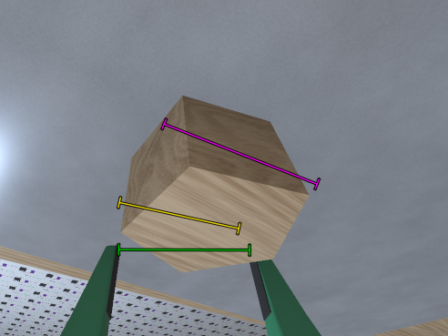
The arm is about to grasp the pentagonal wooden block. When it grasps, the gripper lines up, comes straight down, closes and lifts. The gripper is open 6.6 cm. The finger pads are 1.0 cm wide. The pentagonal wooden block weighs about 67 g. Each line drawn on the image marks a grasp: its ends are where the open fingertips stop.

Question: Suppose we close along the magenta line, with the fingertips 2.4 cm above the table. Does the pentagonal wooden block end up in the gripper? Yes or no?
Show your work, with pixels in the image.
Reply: Open fingertips: [164, 124] and [317, 184]
Way in: clear.
The fingers overlap it by 1.8 cm from their tips.
Width at the pads: 4.4 cm
Once gripped, the pads press on it about 20° from head-on.
Weight: about 67 g
Center of mass: [206, 189], 2.5 cm horizontally from the middle of where it's gripped
The pads can hold that.
Answer: Yes
